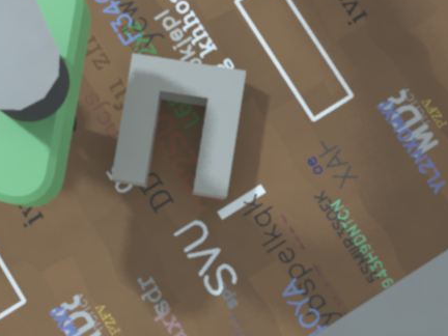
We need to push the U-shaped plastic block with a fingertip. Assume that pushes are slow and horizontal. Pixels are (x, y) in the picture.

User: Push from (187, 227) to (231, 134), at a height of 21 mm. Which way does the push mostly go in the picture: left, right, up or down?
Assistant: up

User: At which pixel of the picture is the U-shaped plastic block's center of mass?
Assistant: (180, 120)

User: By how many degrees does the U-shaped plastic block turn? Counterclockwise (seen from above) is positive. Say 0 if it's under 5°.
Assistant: 33
